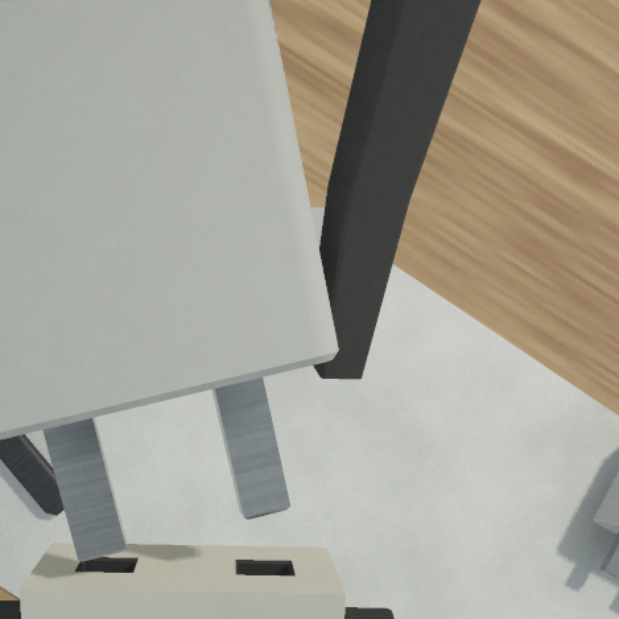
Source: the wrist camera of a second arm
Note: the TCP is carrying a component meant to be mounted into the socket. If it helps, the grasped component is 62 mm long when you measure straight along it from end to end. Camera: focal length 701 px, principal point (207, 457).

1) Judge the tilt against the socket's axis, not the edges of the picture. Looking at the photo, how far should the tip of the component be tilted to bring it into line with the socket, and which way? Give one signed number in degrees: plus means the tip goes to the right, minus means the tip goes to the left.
-13°
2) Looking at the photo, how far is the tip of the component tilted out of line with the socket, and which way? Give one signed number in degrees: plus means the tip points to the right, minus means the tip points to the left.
13°
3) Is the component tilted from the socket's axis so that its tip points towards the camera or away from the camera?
towards
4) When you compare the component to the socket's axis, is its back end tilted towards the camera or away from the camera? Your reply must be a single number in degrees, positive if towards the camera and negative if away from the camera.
-3
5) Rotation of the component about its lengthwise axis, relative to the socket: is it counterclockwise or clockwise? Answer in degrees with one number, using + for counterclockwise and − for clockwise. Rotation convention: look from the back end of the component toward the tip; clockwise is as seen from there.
8
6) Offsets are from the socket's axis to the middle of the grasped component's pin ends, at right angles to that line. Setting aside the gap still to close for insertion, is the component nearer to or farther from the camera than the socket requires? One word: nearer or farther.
nearer
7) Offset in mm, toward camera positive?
4.2 mm
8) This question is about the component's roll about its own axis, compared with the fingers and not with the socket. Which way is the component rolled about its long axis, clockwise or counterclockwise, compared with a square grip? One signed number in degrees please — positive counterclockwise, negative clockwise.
-1
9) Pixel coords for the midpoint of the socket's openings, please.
(185, 566)
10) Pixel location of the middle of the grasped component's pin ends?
(185, 532)
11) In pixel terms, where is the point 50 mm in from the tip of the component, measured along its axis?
(89, 141)
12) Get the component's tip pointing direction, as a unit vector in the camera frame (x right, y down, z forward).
[0.22, 0.96, 0.16]
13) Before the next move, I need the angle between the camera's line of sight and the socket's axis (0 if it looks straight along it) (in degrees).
69°
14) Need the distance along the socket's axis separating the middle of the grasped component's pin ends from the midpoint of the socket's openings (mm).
6.3 mm
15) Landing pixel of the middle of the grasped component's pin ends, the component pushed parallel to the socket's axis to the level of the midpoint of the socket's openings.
(185, 577)
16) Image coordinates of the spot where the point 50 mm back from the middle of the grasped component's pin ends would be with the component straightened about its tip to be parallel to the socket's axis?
(186, 124)
